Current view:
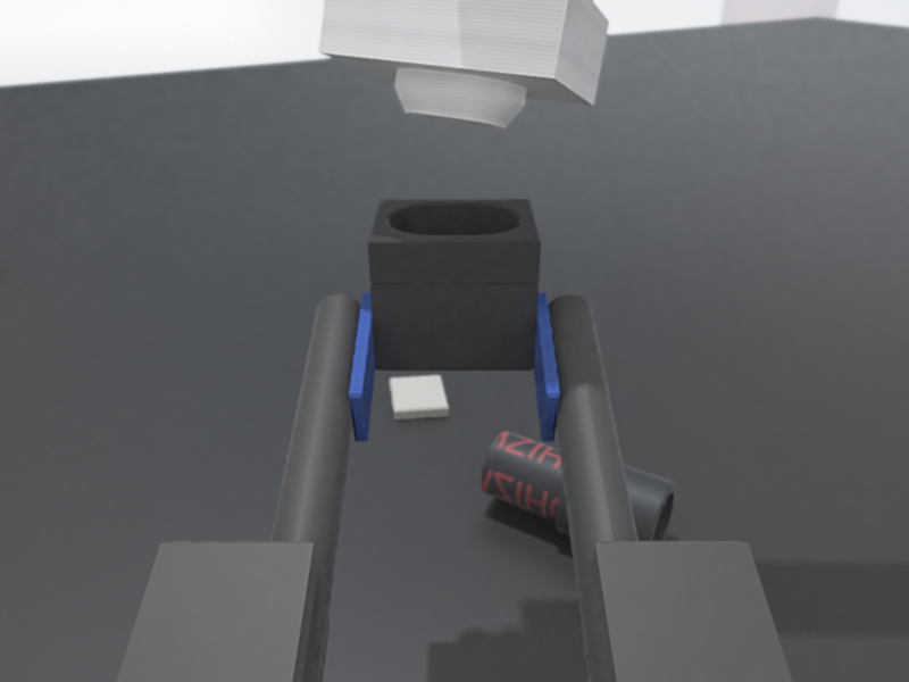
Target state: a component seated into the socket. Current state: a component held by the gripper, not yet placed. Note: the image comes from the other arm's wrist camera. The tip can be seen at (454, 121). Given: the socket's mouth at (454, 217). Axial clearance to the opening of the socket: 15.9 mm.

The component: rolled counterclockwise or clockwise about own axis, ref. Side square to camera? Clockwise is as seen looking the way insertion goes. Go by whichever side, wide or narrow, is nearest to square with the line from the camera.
clockwise
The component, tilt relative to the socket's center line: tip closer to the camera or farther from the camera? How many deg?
closer, 17°
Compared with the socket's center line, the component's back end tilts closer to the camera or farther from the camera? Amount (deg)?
farther, 17°
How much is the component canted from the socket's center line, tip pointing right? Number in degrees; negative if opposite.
-9
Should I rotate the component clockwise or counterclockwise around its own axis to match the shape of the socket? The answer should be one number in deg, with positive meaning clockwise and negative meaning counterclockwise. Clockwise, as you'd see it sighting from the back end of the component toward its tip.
-24
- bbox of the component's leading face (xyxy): [405, 112, 503, 129]
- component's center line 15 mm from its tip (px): (470, 22)
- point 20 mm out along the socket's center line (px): (454, 95)
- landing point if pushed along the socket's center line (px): (454, 216)
